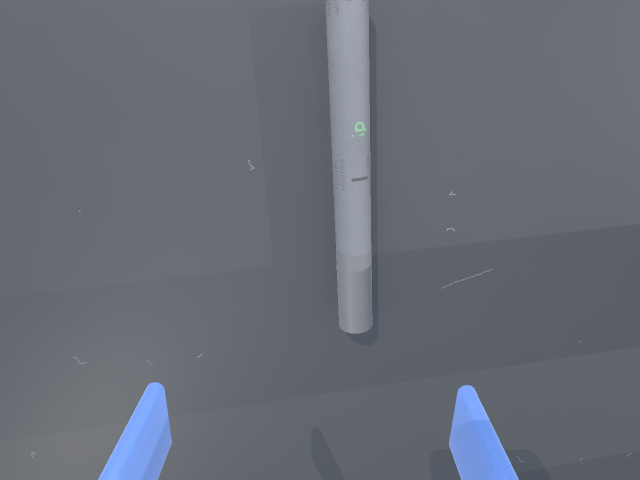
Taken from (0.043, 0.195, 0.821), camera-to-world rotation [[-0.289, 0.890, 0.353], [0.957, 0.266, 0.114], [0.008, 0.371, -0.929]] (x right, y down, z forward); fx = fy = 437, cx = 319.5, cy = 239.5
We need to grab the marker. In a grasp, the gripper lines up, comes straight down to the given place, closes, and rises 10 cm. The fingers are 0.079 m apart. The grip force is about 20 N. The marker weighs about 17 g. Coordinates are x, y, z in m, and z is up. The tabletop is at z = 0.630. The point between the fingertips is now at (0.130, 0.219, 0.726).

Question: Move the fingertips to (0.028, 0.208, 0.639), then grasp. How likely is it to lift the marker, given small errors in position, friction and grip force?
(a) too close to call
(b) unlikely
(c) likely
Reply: a
